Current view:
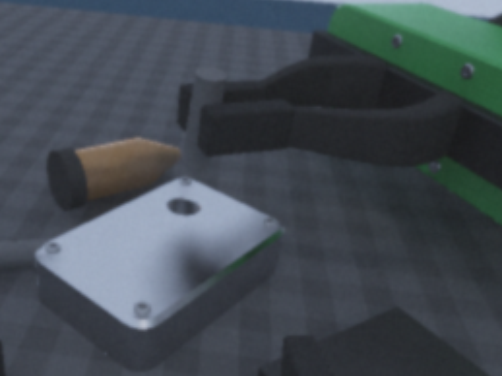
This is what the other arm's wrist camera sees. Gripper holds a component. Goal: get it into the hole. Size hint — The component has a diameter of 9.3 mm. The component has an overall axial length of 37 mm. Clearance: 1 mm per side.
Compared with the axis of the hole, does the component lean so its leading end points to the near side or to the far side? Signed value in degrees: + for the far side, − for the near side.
7

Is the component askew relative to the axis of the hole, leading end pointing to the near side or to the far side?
Far side

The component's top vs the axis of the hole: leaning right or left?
Right

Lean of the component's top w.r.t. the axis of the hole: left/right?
Right

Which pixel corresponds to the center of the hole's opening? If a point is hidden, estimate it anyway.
(183, 206)

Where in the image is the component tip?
(193, 175)

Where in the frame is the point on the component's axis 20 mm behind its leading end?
(202, 124)

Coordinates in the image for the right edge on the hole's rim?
(200, 207)

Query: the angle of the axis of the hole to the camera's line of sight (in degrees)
59

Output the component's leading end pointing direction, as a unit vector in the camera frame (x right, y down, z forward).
[-0.11, 0.78, 0.61]

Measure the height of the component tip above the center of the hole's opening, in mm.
12

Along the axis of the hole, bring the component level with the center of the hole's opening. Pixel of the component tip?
(190, 205)

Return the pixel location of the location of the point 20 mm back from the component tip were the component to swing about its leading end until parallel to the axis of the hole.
(199, 120)
